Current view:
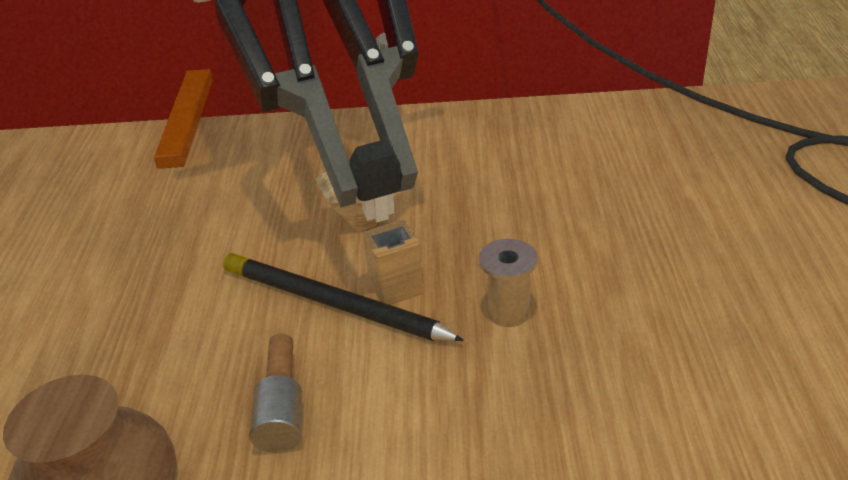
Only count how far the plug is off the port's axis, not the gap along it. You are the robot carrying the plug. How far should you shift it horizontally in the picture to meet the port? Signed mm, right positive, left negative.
+3.9 mm
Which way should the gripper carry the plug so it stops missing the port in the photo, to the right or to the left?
It should carry it to the right.
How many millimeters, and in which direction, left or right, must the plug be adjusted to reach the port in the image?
3.9 mm, right
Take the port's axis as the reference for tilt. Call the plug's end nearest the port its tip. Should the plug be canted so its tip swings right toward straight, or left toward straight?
Right
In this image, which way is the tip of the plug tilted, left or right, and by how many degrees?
Left, 2 degrees
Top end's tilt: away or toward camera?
toward
